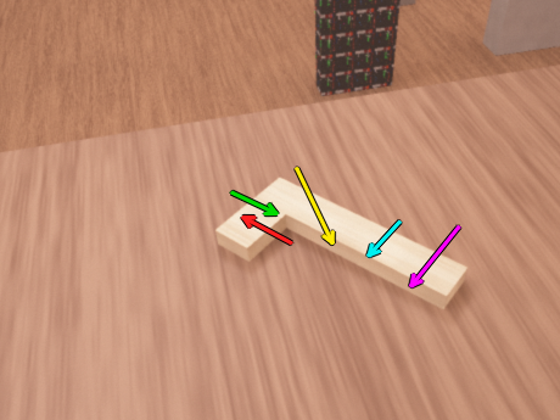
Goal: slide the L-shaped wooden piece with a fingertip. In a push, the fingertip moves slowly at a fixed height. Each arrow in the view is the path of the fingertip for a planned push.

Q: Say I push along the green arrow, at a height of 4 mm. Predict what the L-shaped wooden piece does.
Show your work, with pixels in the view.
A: The push goes from [232, 192] to [276, 213].
In the view, it goes mostly right.
The center of mass is at [332, 235].
The push's line passes through the center of mass.
Pushing right, through the center of mass, slides it with almost no turn.
Answer: It slides along with almost no turn.
